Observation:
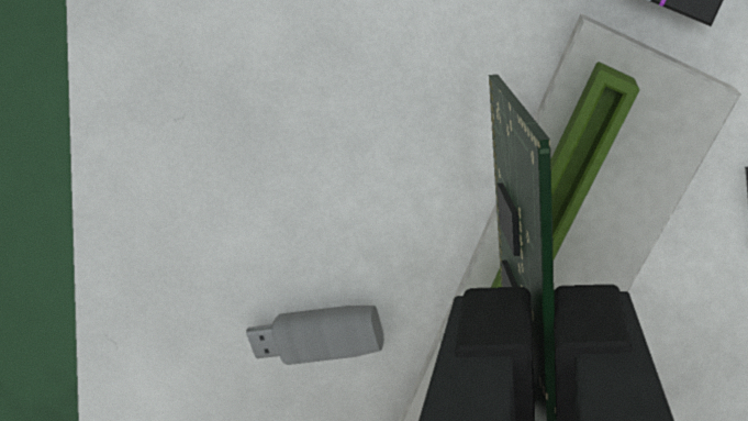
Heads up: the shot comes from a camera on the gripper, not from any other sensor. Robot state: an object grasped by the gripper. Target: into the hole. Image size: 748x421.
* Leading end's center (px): (503, 262)
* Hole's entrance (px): (536, 250)
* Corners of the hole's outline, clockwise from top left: (605, 86), (623, 95), (480, 383), (464, 377)
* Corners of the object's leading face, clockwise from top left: (488, 82), (498, 82), (515, 406), (508, 407)
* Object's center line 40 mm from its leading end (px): (548, 373)
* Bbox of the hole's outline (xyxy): [464, 86, 623, 383]
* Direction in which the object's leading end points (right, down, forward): [-0.21, -0.46, 0.86]
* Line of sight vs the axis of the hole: 25.9°
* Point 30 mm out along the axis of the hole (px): (537, 326)
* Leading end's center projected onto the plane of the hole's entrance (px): (505, 234)

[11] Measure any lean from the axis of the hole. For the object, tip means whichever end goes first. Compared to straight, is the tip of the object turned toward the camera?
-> No

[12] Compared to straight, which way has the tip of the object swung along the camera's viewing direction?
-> Away from the camera

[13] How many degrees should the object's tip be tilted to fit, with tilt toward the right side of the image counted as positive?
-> 10.9°

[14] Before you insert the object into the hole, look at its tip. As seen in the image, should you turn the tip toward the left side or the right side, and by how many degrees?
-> The right side, 10.9 degrees

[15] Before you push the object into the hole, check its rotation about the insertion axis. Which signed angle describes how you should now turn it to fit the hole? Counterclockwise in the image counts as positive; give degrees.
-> -25.6°

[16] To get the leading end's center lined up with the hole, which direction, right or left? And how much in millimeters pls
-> Right, 6.4 mm

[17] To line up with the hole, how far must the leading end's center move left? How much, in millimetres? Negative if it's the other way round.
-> -6.4

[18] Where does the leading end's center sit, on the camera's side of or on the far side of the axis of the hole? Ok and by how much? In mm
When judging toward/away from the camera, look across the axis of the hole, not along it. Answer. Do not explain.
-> Camera's side, 3.5 mm
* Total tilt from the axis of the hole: 11.3°
